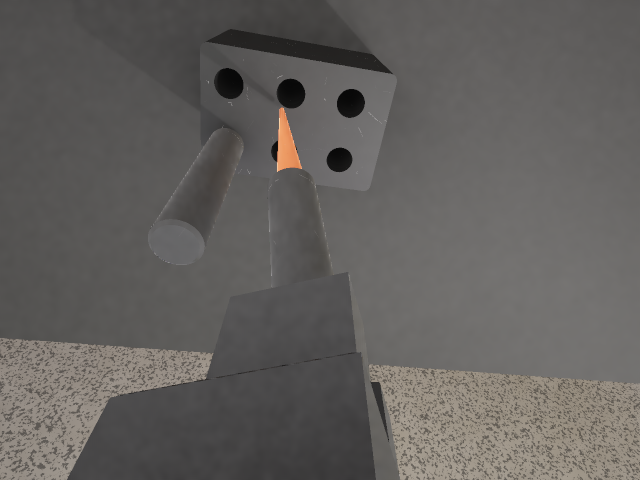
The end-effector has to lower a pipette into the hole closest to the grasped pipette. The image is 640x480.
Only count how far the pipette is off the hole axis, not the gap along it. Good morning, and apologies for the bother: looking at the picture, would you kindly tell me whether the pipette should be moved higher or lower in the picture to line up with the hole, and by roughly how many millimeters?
Higher, by 5.1 mm

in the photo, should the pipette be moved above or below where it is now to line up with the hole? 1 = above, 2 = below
1

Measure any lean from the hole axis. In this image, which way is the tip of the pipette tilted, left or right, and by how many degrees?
Left, 5 degrees

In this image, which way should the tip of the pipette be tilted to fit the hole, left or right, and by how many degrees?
Right, 5 degrees

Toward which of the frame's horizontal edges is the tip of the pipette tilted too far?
Toward the top edge

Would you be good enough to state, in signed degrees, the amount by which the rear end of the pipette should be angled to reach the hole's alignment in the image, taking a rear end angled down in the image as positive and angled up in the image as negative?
-10°
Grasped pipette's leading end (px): (281, 109)
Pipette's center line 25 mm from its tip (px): (285, 142)
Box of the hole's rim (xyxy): [276, 78, 305, 108]
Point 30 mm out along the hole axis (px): (287, 115)
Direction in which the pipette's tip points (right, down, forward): [-0.13, -0.68, 0.72]
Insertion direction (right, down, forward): [-0.03, -0.55, 0.83]

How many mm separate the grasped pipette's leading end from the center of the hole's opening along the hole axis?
Unclear from nearly end-on: roughly 0 to 14 mm. A look from the side would help.
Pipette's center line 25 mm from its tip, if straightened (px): (277, 129)
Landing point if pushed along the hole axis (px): (282, 107)
